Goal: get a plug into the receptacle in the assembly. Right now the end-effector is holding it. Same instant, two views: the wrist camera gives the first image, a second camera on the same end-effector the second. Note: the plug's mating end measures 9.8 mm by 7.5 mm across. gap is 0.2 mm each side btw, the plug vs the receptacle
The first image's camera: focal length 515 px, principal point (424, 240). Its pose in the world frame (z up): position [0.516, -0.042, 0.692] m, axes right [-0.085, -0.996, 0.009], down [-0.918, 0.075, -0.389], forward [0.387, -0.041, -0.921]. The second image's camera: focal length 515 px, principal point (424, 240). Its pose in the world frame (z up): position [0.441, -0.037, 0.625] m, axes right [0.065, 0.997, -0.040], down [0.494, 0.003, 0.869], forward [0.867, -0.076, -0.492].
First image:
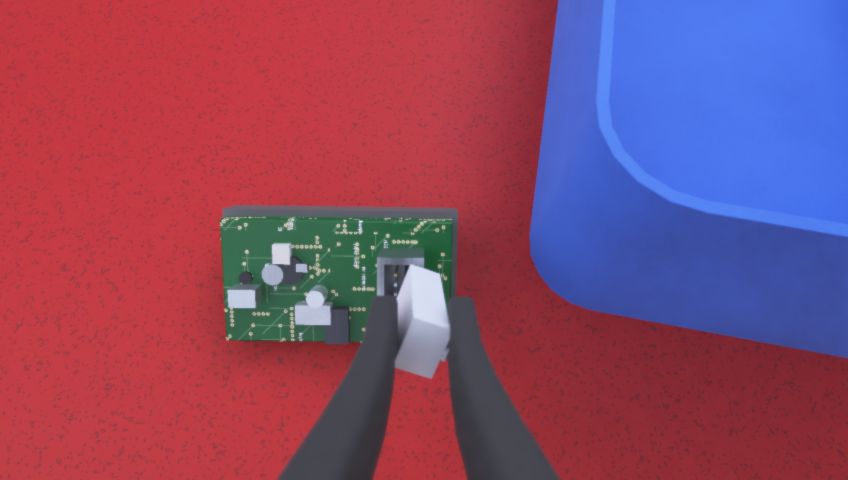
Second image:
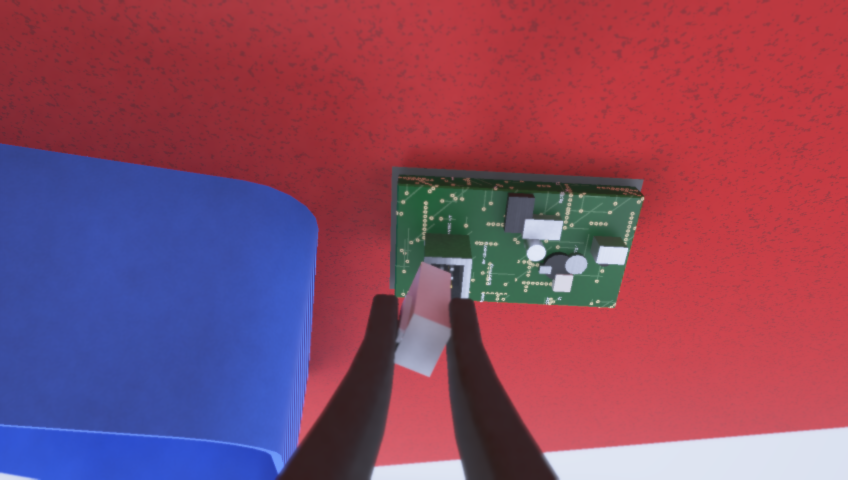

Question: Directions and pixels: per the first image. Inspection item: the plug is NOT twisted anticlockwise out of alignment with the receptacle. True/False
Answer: True
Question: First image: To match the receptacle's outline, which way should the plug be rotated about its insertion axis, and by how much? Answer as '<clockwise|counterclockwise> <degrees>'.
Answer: counterclockwise 20
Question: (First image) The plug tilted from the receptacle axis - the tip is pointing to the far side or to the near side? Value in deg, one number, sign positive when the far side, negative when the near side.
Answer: -9
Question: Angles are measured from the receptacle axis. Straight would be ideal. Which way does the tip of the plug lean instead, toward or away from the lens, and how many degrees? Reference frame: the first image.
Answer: Toward the lens, 9°
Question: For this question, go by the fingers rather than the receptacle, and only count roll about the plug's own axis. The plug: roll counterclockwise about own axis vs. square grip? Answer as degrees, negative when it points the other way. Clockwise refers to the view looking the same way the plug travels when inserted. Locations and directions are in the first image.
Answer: -20
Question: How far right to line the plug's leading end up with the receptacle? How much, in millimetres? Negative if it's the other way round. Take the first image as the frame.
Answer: -4.3
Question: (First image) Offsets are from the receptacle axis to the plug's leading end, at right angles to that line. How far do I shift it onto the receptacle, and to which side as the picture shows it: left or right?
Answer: 4.3 mm to the left
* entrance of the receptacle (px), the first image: (400, 285)
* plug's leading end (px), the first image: (418, 286)
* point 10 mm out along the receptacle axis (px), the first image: (398, 296)
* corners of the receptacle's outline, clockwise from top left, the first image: (383, 264), (416, 265), (416, 305), (383, 305)
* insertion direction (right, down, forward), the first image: [0.00, -0.17, 0.98]
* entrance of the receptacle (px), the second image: (446, 282)
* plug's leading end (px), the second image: (428, 284)
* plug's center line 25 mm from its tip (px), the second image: (422, 335)
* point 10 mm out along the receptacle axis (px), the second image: (447, 305)
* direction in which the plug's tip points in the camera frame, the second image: [0.05, -0.32, 0.95]
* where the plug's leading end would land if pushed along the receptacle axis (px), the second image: (428, 281)
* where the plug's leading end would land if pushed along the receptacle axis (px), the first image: (418, 285)
